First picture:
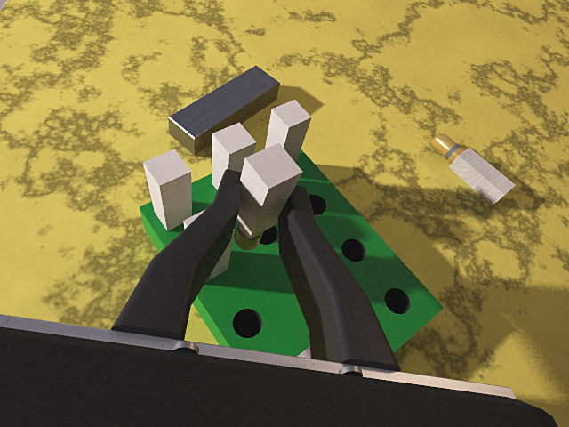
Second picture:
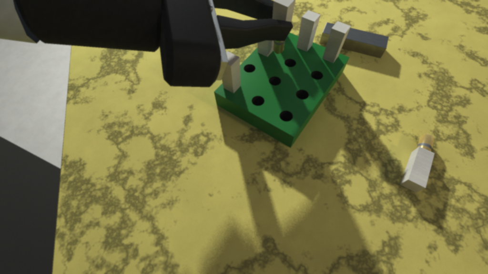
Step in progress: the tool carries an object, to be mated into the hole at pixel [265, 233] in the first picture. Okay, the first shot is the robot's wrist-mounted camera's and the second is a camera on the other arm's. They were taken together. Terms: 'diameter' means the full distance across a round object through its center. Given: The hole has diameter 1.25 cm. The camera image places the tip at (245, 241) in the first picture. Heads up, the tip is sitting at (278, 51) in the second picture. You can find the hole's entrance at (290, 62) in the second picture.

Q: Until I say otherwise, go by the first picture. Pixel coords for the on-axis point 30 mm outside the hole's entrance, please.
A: (274, 199)
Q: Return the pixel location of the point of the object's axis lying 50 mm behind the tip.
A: (269, 178)
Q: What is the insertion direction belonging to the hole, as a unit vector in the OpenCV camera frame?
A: [-0.17, 0.52, 0.84]
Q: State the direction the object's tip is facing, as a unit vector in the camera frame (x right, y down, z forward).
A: [-0.24, 0.49, 0.84]
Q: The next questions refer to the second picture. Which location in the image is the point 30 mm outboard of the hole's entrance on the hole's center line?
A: (294, 39)
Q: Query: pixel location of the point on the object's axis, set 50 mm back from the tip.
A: (283, 7)
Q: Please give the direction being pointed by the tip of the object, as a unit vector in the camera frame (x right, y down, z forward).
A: [0.03, 0.42, 0.91]
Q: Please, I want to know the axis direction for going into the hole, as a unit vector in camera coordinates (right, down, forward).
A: [0.02, 0.49, 0.87]
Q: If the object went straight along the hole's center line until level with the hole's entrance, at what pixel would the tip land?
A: (277, 59)
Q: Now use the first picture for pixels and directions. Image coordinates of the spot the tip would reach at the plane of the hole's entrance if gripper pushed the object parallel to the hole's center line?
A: (243, 252)
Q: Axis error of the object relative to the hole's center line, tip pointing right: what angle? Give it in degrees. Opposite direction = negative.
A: -4
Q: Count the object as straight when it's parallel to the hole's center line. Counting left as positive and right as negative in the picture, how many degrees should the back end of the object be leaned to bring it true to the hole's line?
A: 4°
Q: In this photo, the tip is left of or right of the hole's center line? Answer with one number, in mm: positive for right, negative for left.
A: -8
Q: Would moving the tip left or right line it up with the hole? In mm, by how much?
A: Right, 8 mm
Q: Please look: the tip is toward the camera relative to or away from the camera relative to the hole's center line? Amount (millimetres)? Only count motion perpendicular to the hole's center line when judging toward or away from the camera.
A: Toward, 13 mm
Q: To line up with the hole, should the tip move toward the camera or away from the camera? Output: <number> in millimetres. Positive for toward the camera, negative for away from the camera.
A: -13
